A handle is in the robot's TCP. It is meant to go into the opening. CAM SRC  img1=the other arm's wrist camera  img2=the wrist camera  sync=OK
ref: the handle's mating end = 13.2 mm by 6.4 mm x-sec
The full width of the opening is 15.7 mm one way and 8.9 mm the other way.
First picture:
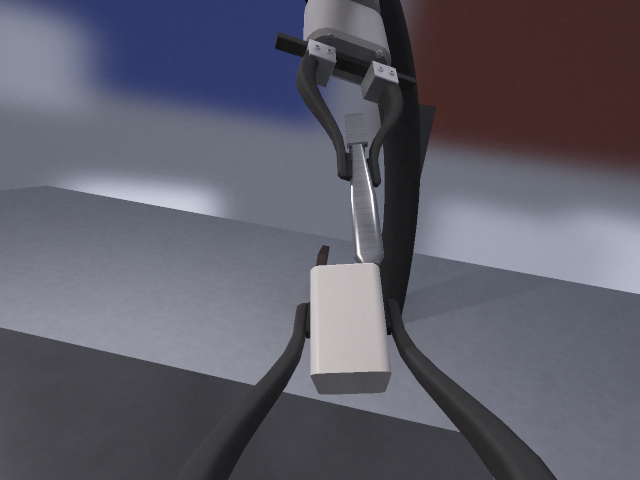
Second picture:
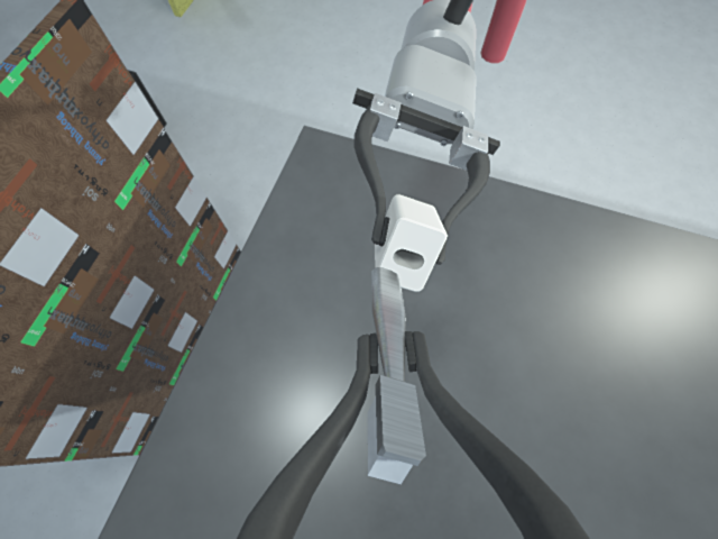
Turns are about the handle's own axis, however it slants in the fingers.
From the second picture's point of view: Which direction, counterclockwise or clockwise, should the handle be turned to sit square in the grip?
Counterclockwise
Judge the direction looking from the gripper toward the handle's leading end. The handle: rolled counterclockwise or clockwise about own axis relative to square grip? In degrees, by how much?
Clockwise, 25 degrees
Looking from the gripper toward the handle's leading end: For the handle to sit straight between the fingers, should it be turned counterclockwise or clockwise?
Counterclockwise
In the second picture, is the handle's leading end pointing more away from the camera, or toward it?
Away
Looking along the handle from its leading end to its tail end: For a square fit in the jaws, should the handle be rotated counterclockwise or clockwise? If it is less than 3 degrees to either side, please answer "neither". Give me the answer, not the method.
Clockwise
